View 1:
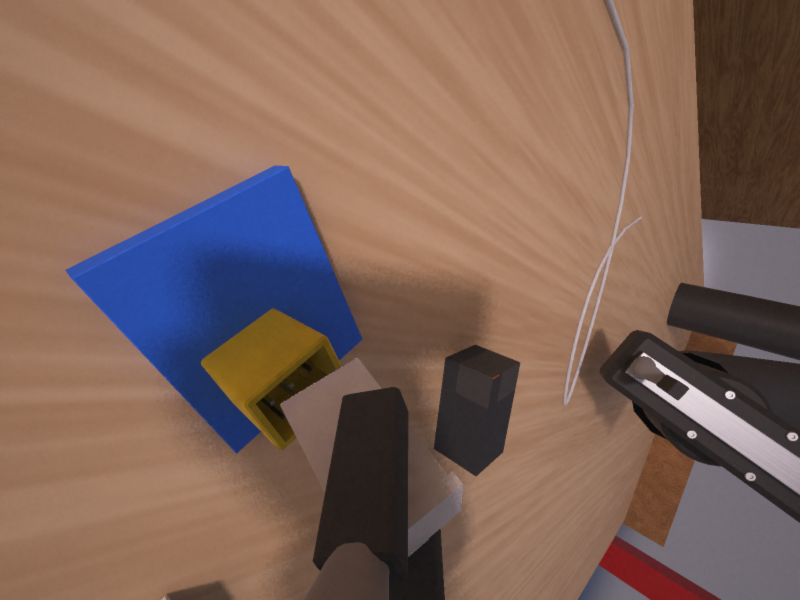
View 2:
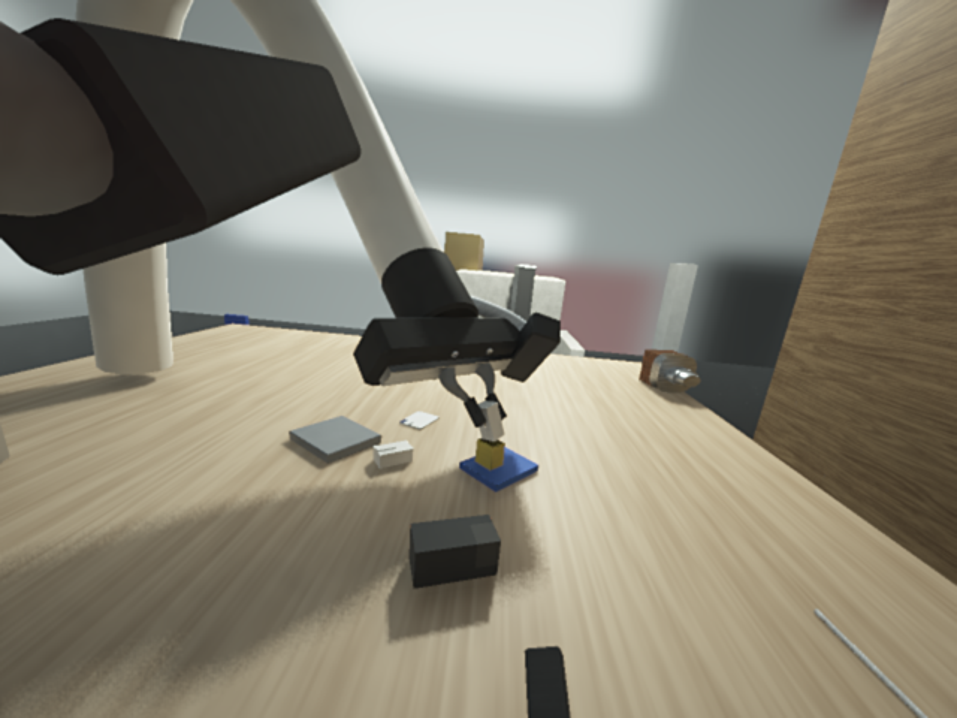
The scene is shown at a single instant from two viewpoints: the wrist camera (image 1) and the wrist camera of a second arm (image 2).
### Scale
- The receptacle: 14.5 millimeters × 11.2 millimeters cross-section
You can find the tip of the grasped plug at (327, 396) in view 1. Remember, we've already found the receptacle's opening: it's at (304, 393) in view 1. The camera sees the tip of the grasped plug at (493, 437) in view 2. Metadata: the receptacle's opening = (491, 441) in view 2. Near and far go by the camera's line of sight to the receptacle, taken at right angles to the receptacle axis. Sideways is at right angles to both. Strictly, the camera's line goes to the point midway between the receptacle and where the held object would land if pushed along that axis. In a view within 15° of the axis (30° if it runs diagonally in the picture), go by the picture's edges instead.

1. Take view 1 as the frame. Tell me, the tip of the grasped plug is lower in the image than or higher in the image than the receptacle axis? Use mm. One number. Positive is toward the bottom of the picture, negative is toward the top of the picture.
-1.9
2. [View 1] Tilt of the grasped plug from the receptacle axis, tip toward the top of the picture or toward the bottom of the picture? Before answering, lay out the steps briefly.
Tip at (327, 396)
20 mm back along its center line: (391, 497)
If it were straight, that would be at (413, 457)
The difference has a component of 46.5 px toward the bottom of the picture
At about 7.7 px/mm, that's 46.5 / 7.7 = 6.0 mm
Its rear end leans asin(6.0 / 20) = 17° that way, so its tip points toward the top of the picture
Answer: up
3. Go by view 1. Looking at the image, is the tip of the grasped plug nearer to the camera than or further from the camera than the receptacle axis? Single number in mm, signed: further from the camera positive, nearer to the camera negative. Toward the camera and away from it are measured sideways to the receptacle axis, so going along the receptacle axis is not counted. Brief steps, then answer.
View 1: tip at (327, 396), receptacle at (304, 393)
View 2: tip at (493, 437), receptacle at (491, 441)
Let g be the gap along the axis, d the offset away from view 1's camera, and s the offset downward in view 1
s ≈ -1.9 mm
In view 1 it looks 3.3 mm out along the axis: 0.7 g + 0.72 d + 0.01 s = 3.3
In view 2 it looks 3.2 mm out along the axis: 0.9 g - 0.39 d + 0.2 s = 3.2
Solving: g = 4.2 mm, d = 0.5 mm
Answer: 0.5
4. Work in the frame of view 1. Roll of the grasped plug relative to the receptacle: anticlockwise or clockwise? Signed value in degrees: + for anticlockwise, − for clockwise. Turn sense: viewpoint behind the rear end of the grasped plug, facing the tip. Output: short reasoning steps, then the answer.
Across its tip, its midline runs from (289, 419) to (362, 374)
Matched to the receptacle, that would run from (289, 419) to (362, 373)
So it's rolled about 1° clockwise
Answer: -1
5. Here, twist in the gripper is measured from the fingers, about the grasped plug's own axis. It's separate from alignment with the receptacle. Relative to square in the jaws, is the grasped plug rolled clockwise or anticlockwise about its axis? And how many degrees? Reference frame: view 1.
clockwise, 2 degrees
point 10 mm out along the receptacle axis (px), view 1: (339, 420)
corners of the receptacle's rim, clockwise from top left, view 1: (255, 403), (323, 345), (344, 385), (285, 442)
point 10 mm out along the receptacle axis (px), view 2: (492, 428)
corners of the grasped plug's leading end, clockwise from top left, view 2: (481, 438), (492, 432), (505, 435), (494, 441)
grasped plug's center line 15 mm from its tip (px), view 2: (488, 418)
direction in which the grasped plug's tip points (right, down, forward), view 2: [0.24, 0.94, 0.24]
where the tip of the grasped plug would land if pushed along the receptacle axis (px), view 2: (492, 442)
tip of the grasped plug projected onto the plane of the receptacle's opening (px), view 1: (313, 386)
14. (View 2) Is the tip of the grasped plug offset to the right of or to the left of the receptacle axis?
right
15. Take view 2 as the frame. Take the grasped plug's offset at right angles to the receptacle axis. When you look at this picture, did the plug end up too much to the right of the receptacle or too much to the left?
right
